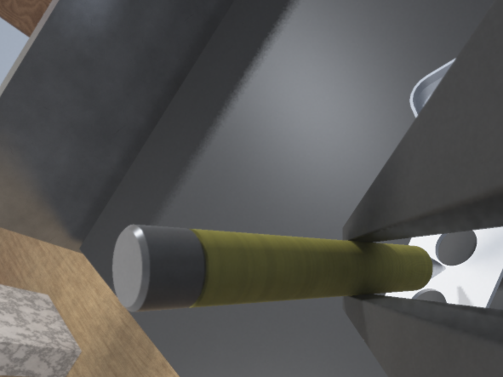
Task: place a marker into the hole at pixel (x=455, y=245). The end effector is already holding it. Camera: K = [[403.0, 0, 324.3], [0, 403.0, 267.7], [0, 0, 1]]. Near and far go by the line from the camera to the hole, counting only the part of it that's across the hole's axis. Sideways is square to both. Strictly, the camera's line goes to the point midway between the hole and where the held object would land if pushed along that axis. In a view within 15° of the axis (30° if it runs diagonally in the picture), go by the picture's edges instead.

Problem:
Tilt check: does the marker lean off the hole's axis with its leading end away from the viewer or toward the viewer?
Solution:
Away
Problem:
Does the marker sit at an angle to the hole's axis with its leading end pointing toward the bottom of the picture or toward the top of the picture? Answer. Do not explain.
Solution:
Up
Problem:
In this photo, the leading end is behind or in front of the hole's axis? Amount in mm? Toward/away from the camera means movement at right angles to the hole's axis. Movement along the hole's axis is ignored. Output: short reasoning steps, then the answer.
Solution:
Leading end at (443, 268), hole at (455, 245)
Gap along the axis ≈ 7.7 mm
Pushed straight in, it lands at (451, 274)
Its miss has a component of 17.2 px toward the viewer
Scale that way ≈ 1.9 px/mm
Offset = 17.2 / 1.9 = 9.1 mm
So: 9.1 mm in front
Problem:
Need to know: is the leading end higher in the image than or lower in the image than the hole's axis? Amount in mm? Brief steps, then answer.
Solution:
Leading end at (443, 268), hole at (455, 245)
Gap along the axis ≈ 7.7 mm
Pushed straight in, it lands at (451, 274)
Its miss has a component of 24.5 px toward the bottom of the picture
Scale that way ≈ 2.29 px/mm
Offset = 24.5 / 2.29 = 10.7 mm
So: 10.7 mm lower
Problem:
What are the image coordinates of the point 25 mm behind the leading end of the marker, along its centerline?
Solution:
(412, 268)
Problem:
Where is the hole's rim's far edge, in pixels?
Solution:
(441, 234)
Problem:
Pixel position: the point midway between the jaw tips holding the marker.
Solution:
(354, 268)
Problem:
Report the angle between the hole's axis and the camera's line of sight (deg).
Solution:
35
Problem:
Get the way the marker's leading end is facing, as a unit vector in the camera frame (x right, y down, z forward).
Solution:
[0.69, 0.00, 0.72]
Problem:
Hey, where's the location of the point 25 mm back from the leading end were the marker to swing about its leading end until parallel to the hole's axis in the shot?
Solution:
(414, 245)
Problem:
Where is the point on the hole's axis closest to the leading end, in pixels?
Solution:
(447, 238)
